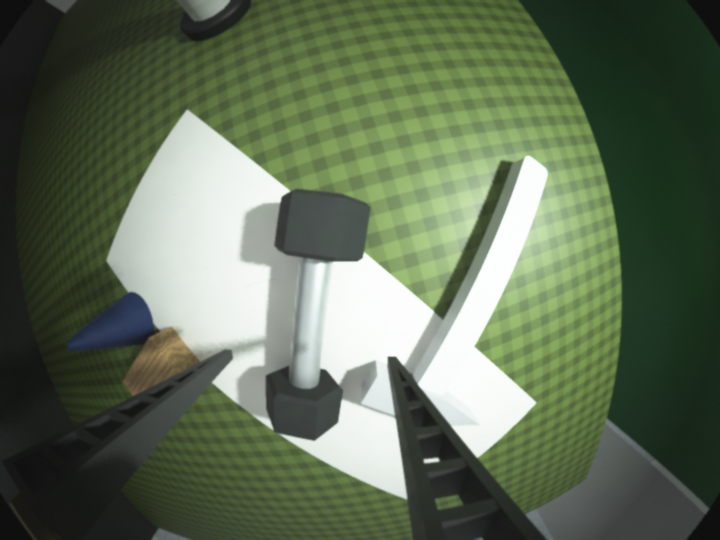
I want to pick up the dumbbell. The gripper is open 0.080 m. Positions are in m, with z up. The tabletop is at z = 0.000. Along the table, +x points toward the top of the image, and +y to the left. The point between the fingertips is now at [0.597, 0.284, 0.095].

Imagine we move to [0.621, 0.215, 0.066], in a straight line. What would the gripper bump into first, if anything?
Nothing

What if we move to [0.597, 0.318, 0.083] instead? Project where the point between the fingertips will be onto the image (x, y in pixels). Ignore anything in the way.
[250, 346]

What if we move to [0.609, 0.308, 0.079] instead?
[267, 326]
